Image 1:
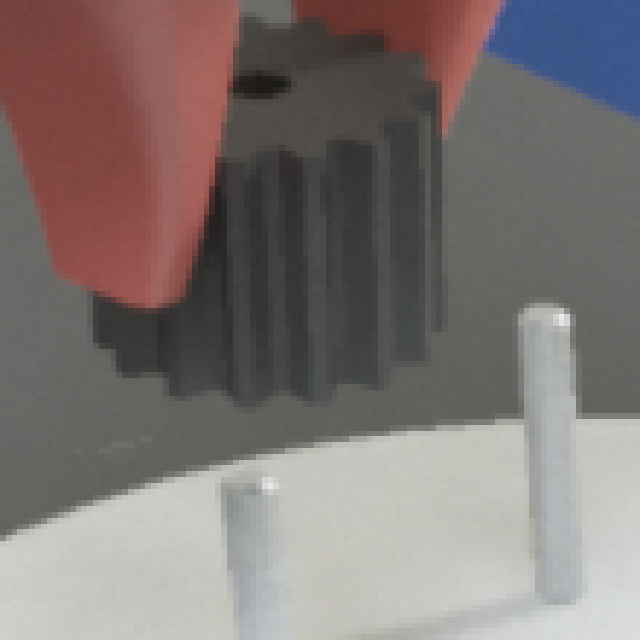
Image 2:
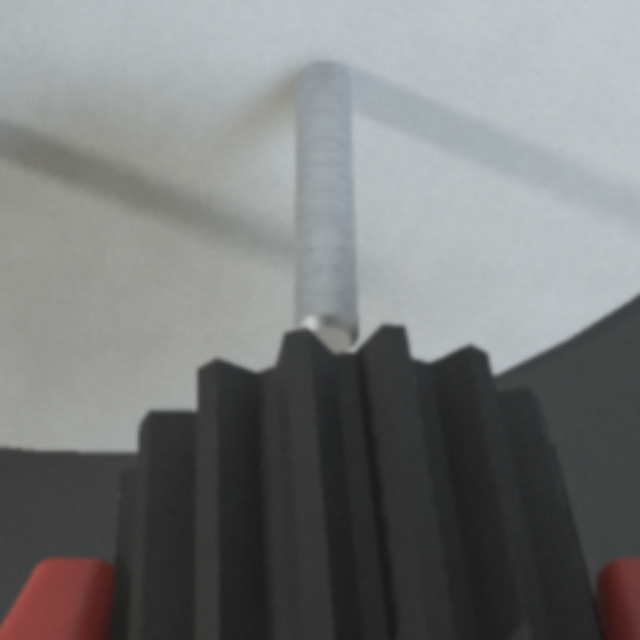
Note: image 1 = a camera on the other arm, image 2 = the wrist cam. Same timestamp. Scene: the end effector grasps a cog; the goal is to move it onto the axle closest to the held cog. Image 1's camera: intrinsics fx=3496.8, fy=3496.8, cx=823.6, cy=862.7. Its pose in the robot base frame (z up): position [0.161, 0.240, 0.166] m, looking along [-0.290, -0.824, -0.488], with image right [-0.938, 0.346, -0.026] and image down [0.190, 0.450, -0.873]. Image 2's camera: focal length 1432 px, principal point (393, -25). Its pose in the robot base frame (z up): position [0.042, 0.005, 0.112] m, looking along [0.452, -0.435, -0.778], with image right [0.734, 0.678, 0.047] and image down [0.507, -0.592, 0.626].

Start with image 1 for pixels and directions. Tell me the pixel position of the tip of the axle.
(247, 477)

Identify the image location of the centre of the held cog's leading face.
(269, 326)

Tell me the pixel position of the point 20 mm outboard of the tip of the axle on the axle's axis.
(224, 278)

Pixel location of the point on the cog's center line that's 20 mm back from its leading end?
(260, 123)

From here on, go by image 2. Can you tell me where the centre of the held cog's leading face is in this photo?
(340, 480)

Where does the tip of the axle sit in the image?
(326, 342)

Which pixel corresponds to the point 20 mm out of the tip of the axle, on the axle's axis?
(329, 564)

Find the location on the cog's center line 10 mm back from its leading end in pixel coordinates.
(352, 601)

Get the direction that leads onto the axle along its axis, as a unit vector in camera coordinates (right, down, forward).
[-0.05, -0.63, 0.78]

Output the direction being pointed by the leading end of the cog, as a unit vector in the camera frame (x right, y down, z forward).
[-0.11, -0.52, 0.84]

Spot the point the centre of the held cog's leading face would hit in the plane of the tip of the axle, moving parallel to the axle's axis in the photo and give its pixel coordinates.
(336, 301)

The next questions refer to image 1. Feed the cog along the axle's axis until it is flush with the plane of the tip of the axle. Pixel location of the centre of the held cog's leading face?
(287, 490)

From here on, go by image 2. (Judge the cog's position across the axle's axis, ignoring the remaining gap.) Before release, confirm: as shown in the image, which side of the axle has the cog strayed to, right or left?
Right

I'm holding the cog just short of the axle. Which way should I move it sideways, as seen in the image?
Left.

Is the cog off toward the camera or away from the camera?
toward the camera

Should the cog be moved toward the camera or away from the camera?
away from the camera

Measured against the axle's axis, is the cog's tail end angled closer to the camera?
Yes

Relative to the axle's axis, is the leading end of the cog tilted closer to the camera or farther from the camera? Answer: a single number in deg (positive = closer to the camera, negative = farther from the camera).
-7

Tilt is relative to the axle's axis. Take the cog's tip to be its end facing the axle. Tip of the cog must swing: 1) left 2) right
2

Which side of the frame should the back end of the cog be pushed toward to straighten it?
Left
